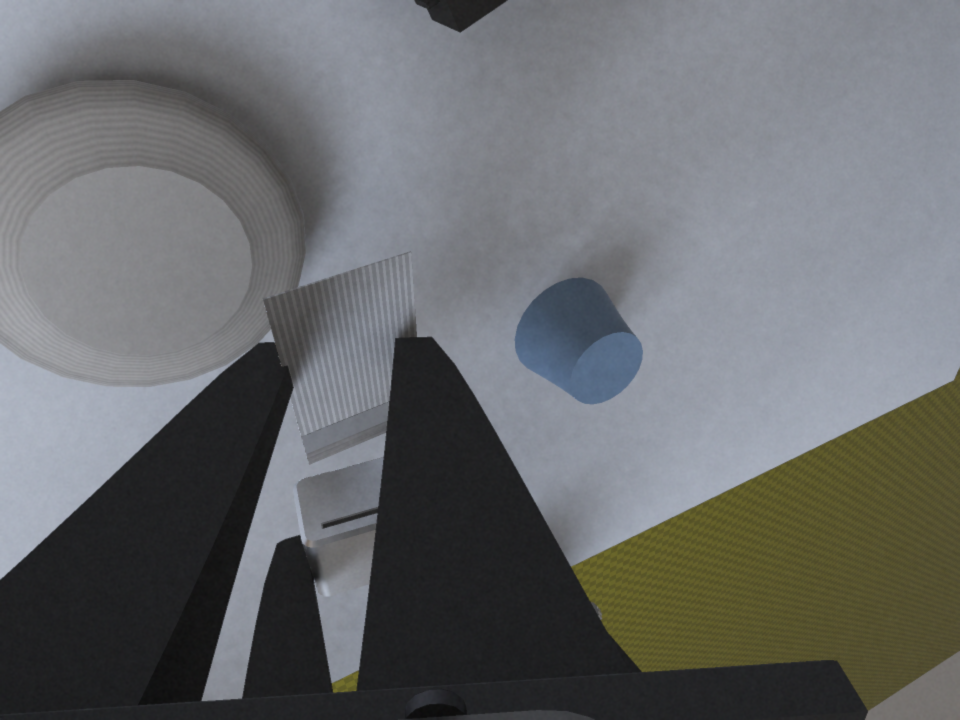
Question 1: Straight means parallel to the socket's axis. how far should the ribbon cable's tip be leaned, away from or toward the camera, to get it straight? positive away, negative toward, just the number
-6.4°
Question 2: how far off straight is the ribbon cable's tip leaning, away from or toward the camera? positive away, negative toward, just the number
+6.4°
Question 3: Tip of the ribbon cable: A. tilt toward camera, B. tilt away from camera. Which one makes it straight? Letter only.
A
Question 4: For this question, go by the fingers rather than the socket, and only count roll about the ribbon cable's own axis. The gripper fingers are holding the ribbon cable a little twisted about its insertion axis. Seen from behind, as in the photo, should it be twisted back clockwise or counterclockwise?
Clockwise
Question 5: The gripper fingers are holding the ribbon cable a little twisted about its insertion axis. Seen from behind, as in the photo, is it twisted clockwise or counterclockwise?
Counterclockwise
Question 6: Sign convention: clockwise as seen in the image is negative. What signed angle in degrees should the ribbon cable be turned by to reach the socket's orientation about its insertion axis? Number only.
-10.3
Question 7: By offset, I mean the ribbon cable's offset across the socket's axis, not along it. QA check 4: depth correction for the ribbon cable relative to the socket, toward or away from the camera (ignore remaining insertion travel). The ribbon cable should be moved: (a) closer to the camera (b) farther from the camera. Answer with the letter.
b
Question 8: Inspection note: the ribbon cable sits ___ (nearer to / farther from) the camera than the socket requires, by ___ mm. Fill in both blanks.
Nearer to, 2.7 mm
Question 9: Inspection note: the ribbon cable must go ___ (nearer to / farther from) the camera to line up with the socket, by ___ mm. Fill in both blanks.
Farther from, 2.7 mm
